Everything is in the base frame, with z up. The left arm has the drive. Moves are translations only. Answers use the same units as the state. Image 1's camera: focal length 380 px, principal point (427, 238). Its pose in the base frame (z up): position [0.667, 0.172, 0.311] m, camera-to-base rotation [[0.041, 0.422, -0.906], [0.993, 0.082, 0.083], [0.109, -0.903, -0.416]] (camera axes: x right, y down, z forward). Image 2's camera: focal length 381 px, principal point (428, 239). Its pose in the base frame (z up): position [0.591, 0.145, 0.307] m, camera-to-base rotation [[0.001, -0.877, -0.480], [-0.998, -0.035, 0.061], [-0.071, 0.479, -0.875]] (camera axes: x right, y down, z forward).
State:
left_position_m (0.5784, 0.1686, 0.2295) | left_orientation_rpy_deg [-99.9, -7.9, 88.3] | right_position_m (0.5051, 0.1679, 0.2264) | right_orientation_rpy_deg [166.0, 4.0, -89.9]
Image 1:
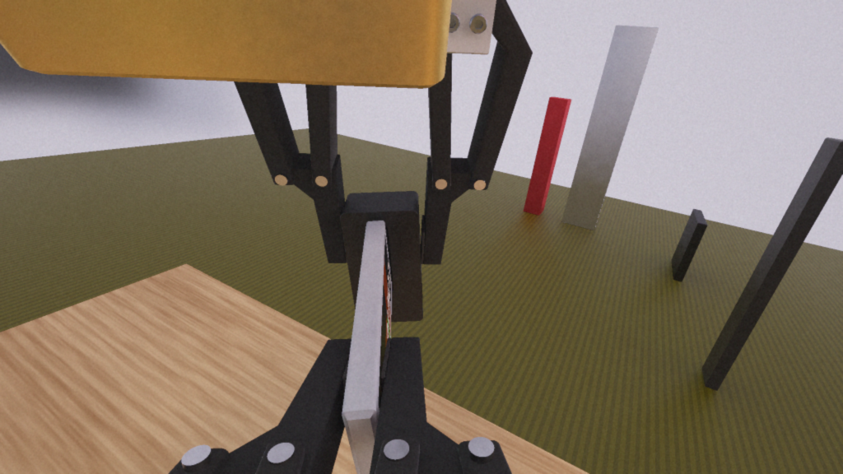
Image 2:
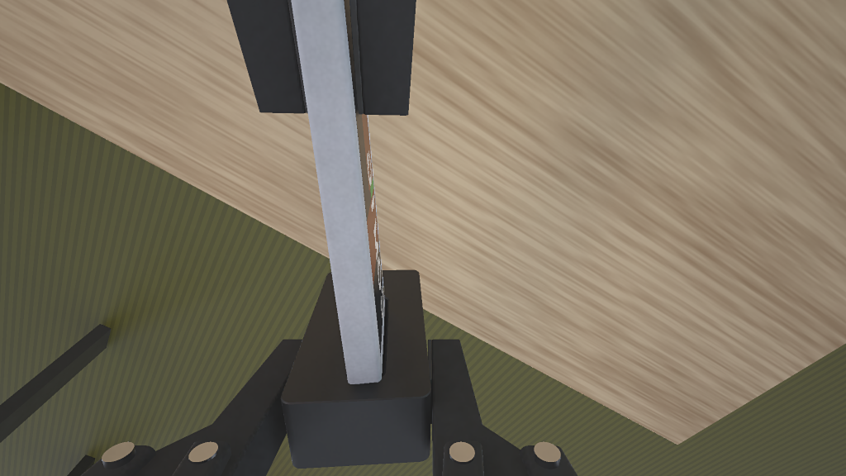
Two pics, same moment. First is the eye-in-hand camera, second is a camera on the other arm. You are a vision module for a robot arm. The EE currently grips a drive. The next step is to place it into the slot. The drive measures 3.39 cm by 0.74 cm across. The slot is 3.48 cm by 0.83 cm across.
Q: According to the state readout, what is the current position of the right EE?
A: (0.5051, 0.1679, 0.2264)
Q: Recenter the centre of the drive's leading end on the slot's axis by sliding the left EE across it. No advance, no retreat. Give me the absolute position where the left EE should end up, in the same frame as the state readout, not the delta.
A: (0.5780, 0.1691, 0.2256)
